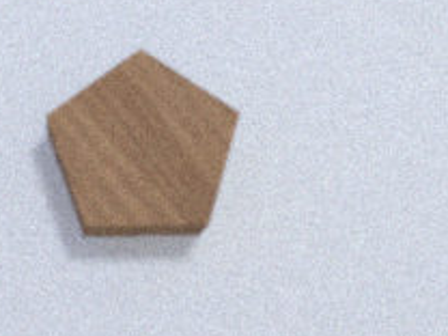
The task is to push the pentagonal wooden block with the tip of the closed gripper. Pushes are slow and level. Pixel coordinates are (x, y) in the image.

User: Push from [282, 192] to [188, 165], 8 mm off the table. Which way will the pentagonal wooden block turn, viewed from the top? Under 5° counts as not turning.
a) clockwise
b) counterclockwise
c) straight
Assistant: c
